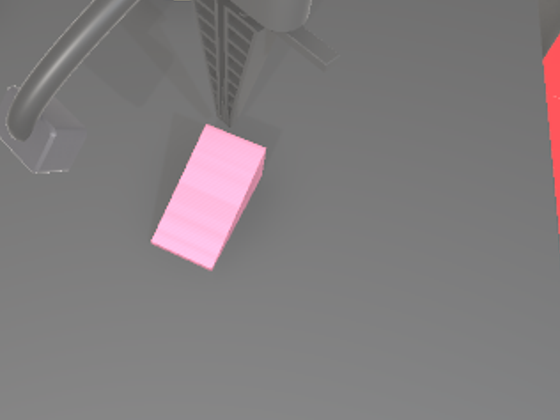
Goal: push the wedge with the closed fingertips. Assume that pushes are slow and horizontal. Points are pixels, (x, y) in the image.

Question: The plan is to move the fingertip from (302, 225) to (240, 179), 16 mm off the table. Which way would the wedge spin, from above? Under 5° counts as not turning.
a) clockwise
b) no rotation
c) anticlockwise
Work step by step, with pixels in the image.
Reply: In the image, it goes mostly left.
The center of mass is at (216, 187). Projected to the push's height, it's at (216, 182).
The push's line passes above the center of mass.
Pushing left, above the center of mass, turns it counterclockwise.
Answer: c
